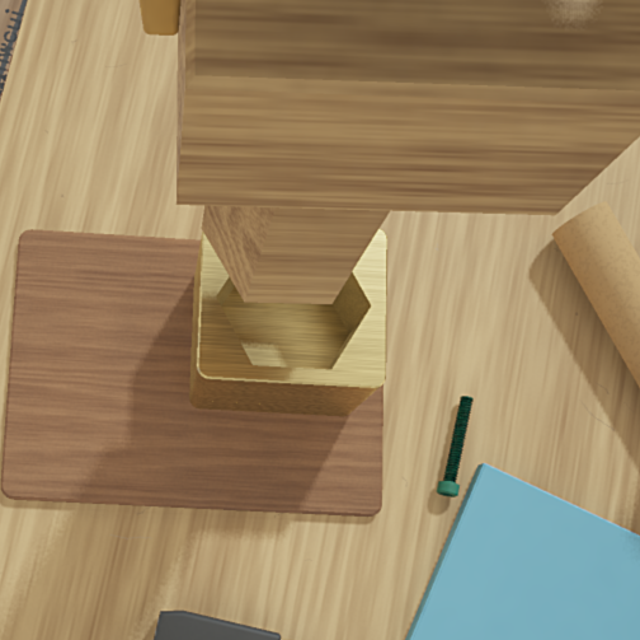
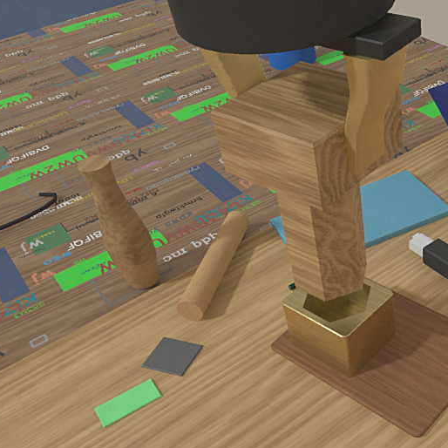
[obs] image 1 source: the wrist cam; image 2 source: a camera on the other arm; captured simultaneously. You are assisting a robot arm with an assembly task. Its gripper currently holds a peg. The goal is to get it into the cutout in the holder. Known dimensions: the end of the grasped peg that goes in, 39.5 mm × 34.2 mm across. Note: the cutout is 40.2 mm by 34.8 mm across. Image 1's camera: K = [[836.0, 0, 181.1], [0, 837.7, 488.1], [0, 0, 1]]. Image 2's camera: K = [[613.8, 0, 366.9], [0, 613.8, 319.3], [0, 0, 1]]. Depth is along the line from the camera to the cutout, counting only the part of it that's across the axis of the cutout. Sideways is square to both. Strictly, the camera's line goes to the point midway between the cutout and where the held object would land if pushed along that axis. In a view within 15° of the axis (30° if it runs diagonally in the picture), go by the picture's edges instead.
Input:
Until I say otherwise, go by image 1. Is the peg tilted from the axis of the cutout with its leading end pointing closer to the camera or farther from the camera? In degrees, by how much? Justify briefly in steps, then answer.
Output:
If it were straight, the peg would be seen about 27° from end-on
It's seen about 26° from end-on
Its top leans 27 - 26 = 1° closer to the camera, so its leading end points farther from the camera
Final answer: farther, 1°
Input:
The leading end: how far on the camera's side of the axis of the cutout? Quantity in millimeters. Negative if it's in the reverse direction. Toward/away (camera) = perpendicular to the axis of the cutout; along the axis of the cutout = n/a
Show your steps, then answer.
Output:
Image 1: leading end at (287, 230), cutout at (294, 301)
Image 2: leading end at (331, 275), cutout at (337, 297)
Let g be the gap along the axis, d the offset away from image 1's camera, and s the offset to the right in image 1
s ≈ -8.4 mm
In image 1 it looks 13.1 mm out along the axis: 0.39 g + 0.92 d + 0.05 s = 13.1
In image 2 it looks 11.5 mm out along the axis: 0.74 g - 0.24 d + 0.63 s = 11.5
Solving: g = 24.1 mm, d = 4.5 mm
Final answer: -4.5
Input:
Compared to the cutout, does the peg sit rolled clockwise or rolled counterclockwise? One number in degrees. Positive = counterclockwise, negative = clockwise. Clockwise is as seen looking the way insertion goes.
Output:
2
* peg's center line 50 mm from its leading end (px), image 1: (337, 101)
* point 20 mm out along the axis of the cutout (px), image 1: (309, 270)
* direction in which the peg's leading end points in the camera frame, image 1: [-0.04, 0.13, 0.99]
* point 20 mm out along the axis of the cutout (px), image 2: (333, 269)
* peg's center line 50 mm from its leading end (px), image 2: (319, 192)
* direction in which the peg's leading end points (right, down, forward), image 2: [0.07, 0.70, 0.71]
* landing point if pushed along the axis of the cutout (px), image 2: (336, 308)
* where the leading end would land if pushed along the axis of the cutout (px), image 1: (271, 272)
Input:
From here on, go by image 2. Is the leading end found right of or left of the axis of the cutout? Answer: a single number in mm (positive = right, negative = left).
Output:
-1.2
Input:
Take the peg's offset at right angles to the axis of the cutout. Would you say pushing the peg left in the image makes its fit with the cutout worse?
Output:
Yes
